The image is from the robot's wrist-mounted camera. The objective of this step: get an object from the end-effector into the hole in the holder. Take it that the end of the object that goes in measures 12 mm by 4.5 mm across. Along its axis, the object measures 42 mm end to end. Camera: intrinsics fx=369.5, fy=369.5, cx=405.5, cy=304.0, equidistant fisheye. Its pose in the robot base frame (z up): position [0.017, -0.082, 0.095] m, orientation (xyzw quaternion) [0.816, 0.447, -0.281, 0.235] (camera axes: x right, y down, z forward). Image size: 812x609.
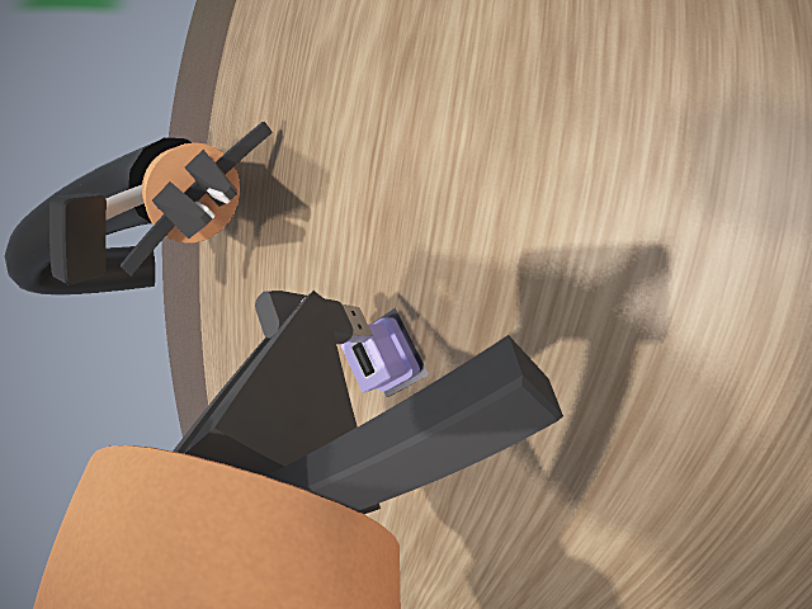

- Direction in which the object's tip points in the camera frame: [0.49, 0.11, 0.87]
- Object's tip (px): [362, 324]

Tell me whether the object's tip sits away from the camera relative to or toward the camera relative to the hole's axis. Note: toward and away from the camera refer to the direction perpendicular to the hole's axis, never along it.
Toward

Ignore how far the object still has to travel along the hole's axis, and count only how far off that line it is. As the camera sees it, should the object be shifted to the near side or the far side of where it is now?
the far side
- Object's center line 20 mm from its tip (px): [323, 320]
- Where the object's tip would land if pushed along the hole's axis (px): [370, 324]

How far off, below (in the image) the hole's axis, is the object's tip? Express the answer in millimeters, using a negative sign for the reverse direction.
-12

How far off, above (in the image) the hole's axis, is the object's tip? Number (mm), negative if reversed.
+12

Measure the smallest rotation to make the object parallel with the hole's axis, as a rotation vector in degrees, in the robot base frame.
[2, 5, -1]

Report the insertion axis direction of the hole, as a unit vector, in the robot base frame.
[0.00, -0.27, -0.96]
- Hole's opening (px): [363, 359]
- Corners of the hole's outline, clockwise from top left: [351, 347], [360, 340], [375, 371], [365, 377]

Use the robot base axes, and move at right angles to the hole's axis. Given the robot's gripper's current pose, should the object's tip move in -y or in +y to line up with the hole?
-y
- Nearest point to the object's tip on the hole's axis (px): [355, 360]
